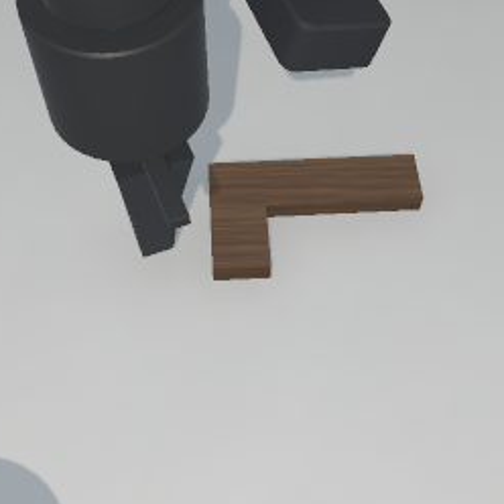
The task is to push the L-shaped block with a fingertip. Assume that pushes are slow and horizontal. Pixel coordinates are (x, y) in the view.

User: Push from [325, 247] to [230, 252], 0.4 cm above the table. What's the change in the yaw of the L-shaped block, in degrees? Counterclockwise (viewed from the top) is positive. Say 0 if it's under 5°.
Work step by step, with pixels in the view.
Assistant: In the view, it goes mostly left.
The center of mass is at [296, 199].
The push's line passes below the center of mass.
Pushing left, below the center of mass, turns it clockwise.
Answer: -20
